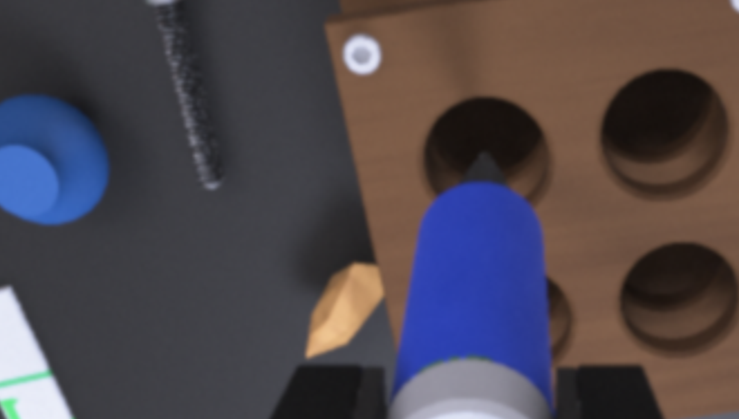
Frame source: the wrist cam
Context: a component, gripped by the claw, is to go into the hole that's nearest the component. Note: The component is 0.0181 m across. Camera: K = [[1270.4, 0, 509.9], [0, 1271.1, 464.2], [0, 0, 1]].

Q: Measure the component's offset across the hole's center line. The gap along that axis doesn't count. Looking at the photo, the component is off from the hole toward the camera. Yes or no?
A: Yes
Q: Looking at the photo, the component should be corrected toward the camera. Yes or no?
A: No
